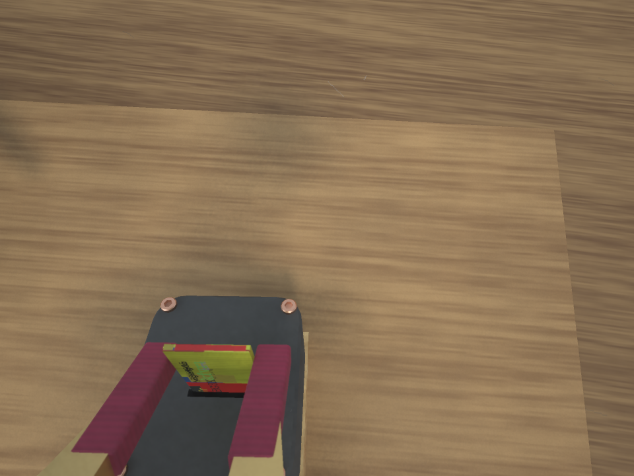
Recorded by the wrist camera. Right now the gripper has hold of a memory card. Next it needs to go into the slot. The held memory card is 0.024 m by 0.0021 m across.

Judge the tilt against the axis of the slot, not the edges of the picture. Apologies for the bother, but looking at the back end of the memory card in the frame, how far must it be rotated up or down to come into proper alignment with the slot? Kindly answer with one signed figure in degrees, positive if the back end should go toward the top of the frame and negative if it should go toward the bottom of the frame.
-2°

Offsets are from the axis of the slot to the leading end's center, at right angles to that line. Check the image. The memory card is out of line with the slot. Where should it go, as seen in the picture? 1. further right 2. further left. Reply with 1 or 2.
2

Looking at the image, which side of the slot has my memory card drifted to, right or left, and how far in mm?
Right, 3 mm

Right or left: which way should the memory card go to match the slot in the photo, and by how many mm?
Left, 3 mm
